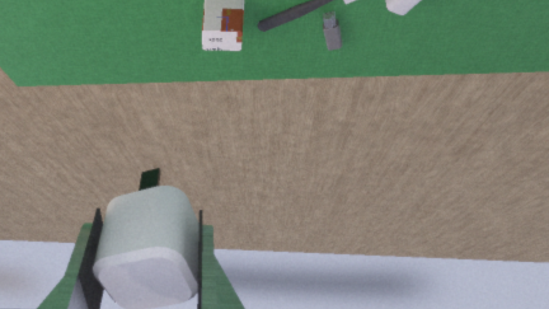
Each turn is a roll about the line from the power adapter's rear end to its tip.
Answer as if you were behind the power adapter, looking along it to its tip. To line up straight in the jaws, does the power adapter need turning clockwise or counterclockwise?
Clockwise
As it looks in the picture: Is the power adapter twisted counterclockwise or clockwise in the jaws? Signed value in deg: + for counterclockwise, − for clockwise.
18
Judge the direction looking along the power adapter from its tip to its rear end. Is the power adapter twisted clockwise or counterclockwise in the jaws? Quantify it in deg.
Clockwise, 18°
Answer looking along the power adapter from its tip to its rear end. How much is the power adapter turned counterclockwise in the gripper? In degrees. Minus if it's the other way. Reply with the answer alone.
-18
